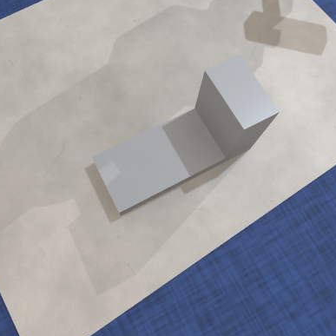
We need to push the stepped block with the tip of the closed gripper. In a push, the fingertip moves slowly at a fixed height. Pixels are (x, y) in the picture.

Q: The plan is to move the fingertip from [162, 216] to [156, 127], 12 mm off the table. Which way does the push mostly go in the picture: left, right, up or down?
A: up

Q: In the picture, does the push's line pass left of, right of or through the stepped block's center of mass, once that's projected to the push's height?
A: Left of it

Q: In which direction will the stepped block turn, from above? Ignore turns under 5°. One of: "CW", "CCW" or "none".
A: CW
